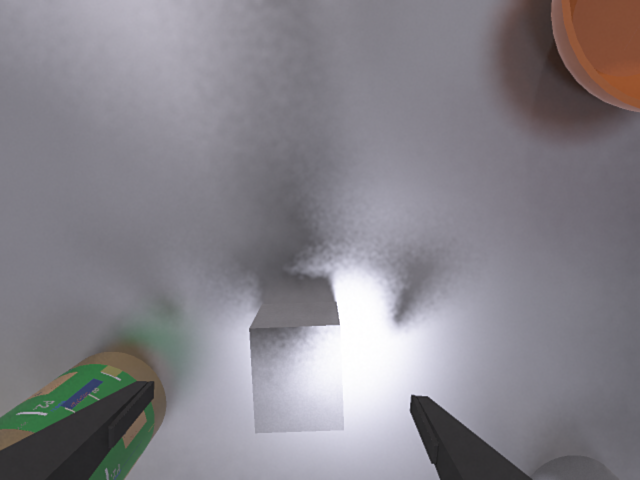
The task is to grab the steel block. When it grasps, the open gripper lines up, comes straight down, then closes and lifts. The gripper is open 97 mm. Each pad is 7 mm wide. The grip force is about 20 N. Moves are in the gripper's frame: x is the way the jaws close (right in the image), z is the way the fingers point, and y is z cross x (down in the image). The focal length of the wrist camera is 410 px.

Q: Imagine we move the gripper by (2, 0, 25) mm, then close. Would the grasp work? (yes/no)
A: yes

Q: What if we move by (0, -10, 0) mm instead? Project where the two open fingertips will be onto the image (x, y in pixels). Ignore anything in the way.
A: (154, 362) and (412, 376)

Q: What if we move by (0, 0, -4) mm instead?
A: (150, 393) and (412, 407)

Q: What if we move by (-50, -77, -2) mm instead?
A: (12, 177) and (287, 192)

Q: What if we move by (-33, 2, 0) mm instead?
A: (67, 389) and (323, 403)

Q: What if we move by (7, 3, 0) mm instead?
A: (171, 396) and (426, 410)
